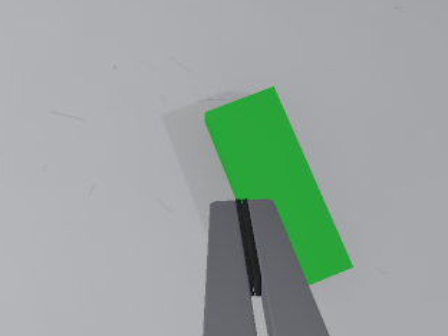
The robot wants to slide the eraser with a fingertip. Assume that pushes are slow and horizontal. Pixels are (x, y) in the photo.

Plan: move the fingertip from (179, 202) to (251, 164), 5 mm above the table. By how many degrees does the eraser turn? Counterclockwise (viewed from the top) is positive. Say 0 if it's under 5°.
-17
